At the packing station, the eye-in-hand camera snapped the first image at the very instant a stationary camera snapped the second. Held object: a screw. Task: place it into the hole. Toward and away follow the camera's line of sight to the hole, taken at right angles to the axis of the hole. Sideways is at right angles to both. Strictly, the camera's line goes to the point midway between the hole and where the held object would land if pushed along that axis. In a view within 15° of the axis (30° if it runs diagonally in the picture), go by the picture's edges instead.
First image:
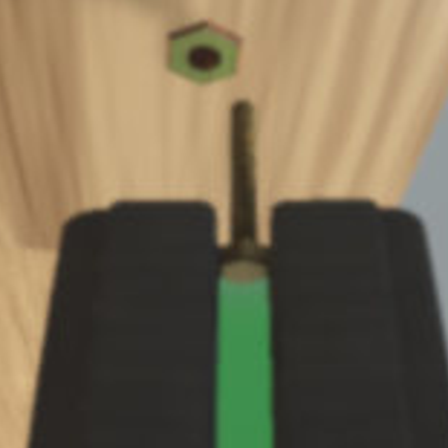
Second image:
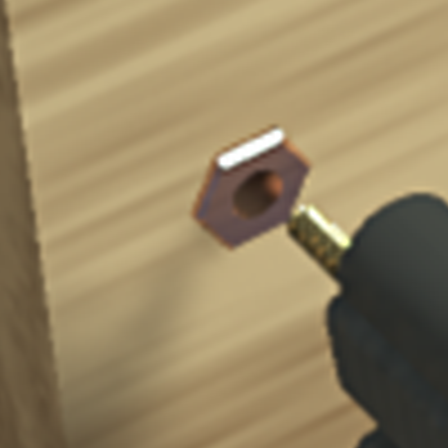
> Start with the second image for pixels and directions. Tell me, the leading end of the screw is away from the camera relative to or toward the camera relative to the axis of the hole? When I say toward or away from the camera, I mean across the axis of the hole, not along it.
Toward
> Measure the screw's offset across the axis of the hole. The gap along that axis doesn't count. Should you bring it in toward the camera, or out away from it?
Out away from it
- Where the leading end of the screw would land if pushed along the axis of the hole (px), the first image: (242, 51)
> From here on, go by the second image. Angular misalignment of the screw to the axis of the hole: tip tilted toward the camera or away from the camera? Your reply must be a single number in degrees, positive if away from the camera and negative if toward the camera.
0
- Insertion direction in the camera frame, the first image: [0.00, -0.68, 0.73]
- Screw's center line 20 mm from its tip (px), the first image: (243, 257)
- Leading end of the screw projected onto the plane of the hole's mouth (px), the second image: (234, 156)
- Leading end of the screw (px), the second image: (301, 221)
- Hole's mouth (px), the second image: (256, 194)
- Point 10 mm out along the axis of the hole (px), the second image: (326, 262)
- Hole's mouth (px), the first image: (203, 58)
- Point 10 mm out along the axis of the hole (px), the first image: (200, 116)
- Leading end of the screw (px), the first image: (242, 107)
